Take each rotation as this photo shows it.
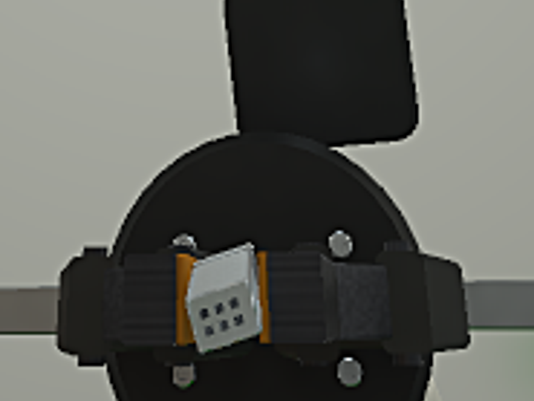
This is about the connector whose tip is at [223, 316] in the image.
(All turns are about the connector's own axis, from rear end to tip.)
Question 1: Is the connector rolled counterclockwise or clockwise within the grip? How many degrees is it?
counterclockwise, 16°
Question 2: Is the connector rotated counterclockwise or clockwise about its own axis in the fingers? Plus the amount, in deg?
counterclockwise, 16°
